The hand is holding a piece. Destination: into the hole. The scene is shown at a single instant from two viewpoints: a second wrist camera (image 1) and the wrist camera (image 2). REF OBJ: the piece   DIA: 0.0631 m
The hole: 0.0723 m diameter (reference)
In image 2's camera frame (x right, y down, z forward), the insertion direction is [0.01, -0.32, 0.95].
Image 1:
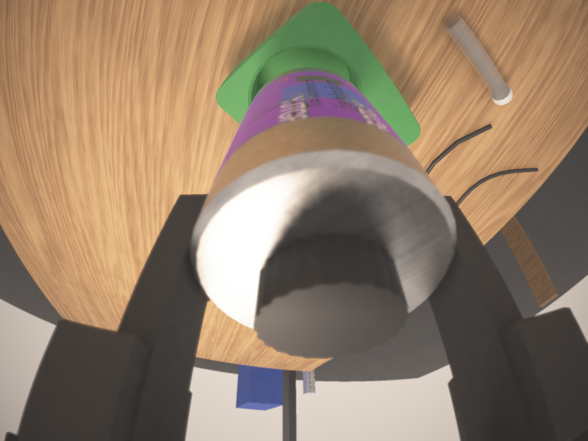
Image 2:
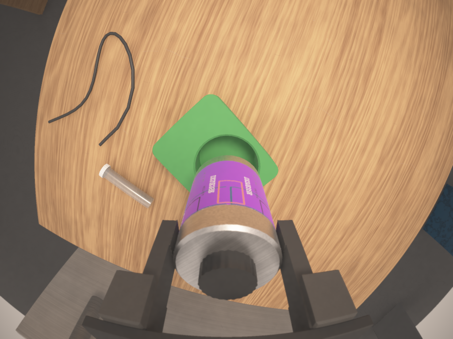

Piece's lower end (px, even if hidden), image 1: (309, 127)
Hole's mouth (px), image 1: (306, 101)
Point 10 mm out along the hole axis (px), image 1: (306, 106)
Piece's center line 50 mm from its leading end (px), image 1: (315, 176)
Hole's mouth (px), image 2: (226, 167)
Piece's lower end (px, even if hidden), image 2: (227, 185)
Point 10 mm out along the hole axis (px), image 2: (226, 170)
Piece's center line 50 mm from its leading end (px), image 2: (227, 218)
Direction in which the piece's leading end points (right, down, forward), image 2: [0.00, -0.42, 0.91]
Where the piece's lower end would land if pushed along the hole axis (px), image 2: (227, 170)
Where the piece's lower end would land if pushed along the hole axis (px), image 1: (305, 96)
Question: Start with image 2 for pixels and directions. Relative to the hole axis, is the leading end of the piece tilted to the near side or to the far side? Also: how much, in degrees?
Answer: Near side, 5.9°
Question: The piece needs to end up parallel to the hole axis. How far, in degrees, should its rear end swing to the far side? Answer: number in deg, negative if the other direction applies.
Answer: -5.9
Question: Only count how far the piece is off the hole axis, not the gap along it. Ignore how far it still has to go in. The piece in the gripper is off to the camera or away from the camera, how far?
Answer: Away from the camera, 3.1 mm.
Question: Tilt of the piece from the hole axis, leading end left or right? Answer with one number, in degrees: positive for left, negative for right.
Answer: 0.5
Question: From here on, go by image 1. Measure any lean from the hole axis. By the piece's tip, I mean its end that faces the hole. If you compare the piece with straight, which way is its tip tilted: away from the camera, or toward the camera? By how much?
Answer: Away from the camera, 5.9 degrees
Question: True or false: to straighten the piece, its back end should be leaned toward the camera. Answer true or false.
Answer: false
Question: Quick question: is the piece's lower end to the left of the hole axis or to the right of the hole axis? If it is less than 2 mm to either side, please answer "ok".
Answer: ok
